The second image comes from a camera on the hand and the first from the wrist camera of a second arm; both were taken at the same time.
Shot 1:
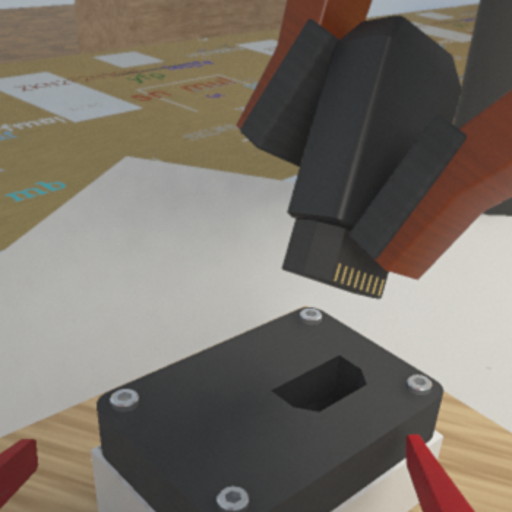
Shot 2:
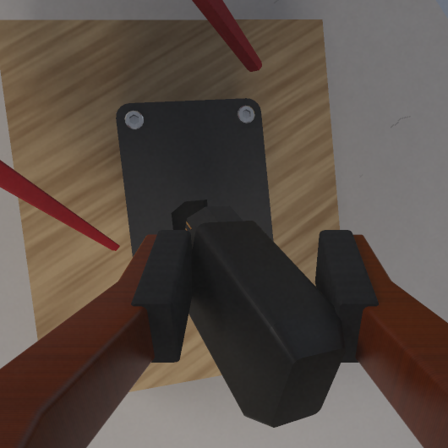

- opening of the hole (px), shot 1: (324, 384)
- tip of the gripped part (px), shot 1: (337, 286)
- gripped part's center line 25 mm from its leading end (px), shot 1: (370, 170)
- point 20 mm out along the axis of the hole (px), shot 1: (333, 309)
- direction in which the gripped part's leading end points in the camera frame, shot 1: [-0.27, 0.96, 0.01]
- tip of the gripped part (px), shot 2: (202, 241)
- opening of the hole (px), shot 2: (192, 234)
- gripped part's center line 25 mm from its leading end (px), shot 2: (242, 297)
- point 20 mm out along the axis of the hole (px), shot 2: (198, 237)
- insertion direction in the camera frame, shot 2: [-0.23, -0.05, 0.97]
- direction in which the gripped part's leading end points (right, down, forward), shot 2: [-0.46, -0.52, 0.72]
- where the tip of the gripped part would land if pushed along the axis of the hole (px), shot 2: (194, 237)
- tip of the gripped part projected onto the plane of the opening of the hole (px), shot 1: (326, 381)

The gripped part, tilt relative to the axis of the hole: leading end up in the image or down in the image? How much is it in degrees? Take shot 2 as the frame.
29 degrees up

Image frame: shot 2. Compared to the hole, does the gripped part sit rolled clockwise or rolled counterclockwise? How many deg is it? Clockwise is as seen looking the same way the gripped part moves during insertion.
8 degrees clockwise

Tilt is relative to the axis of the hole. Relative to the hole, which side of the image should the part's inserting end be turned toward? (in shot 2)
Right

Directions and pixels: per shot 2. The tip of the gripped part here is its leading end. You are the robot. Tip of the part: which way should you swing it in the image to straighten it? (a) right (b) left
a

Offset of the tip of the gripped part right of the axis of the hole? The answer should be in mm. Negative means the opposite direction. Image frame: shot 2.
1

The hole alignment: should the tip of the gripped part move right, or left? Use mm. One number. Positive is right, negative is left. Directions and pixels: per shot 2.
-1

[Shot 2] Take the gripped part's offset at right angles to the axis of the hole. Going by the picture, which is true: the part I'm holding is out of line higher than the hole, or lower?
lower

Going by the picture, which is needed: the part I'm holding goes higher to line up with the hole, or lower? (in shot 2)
higher
